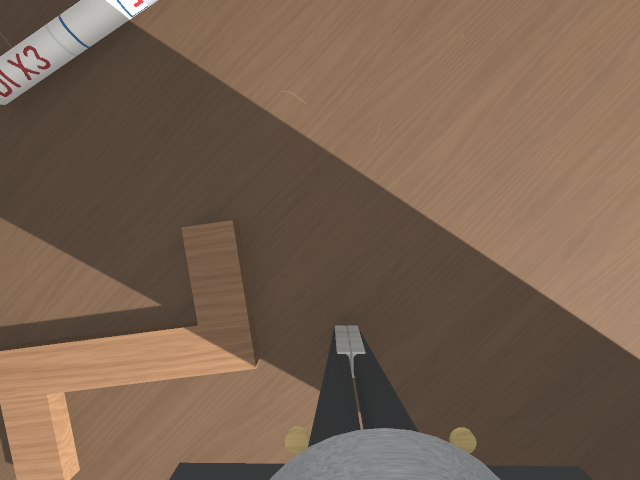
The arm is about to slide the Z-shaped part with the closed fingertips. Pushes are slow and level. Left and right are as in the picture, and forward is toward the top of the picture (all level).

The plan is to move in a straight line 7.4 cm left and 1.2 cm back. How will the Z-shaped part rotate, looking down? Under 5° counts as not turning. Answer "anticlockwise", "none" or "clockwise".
none
